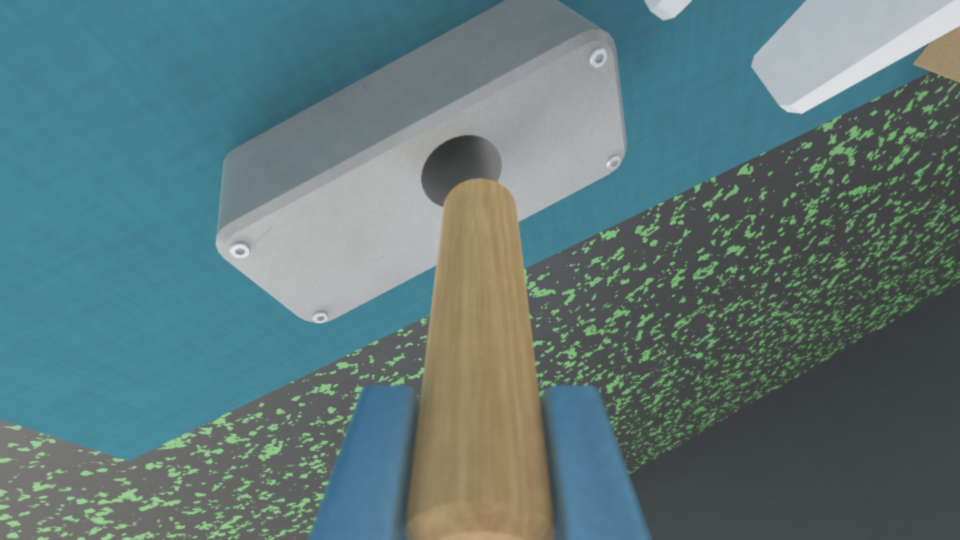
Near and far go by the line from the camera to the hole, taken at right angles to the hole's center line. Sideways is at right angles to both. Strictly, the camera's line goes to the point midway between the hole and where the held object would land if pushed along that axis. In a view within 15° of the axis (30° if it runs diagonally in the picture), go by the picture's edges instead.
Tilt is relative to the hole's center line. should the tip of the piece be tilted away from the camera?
no

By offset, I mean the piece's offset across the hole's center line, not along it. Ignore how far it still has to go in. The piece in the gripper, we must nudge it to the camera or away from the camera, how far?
To the camera, 2.6 mm.

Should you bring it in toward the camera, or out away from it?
In toward the camera

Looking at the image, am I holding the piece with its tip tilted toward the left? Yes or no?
No
